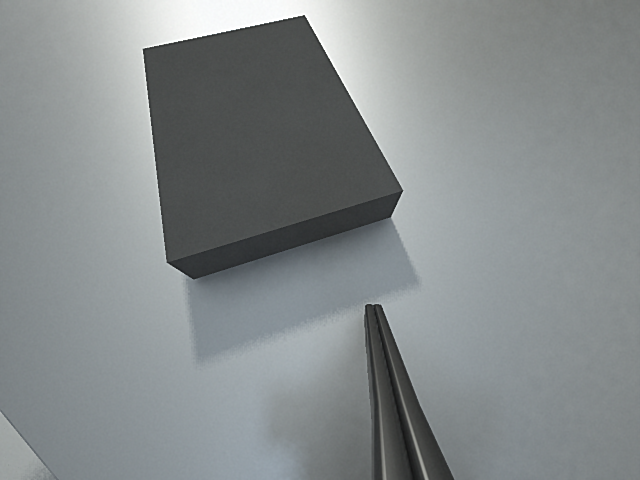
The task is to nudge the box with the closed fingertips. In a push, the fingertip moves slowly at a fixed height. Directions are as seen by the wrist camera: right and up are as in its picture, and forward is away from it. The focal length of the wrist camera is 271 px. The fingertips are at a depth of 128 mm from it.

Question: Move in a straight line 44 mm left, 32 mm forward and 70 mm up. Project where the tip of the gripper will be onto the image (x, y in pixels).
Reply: (287, 178)

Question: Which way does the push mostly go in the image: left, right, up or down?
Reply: up

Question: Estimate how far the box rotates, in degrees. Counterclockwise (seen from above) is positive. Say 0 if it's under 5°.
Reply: 0

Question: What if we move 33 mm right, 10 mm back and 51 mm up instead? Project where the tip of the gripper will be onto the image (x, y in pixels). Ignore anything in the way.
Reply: (453, 198)
